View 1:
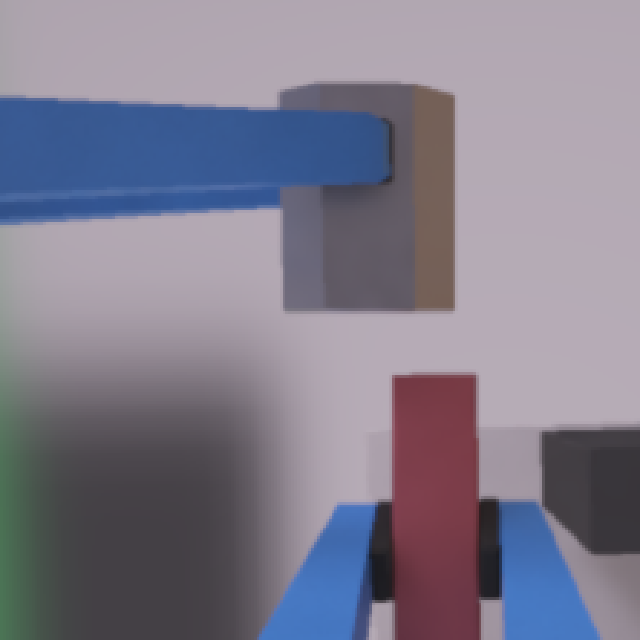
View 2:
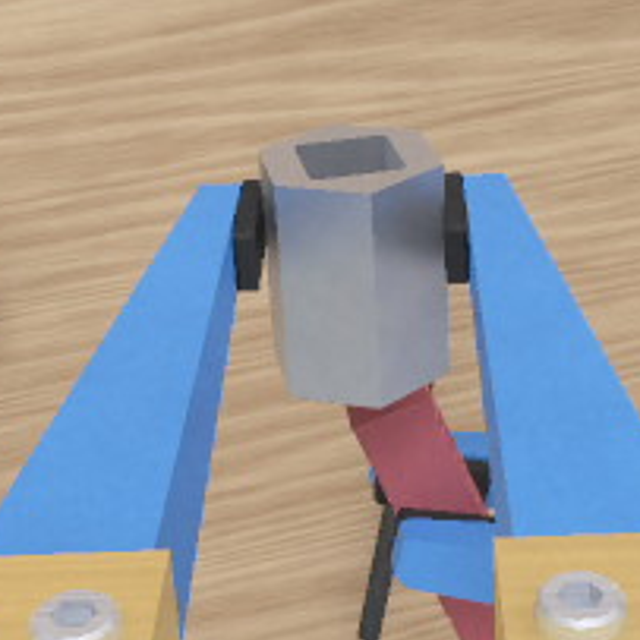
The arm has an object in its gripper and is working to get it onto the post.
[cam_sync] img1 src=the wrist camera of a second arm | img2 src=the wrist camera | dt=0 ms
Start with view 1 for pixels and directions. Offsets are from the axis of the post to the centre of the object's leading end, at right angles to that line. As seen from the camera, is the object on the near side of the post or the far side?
far

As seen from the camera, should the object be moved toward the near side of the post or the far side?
near

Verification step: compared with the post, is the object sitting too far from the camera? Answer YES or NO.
YES

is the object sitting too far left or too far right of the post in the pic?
too far left

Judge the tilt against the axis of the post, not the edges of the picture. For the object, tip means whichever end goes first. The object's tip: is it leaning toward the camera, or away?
away

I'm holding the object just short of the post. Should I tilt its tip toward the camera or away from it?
Toward the camera.

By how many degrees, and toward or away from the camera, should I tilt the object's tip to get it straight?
20.0 degrees, toward the camera.
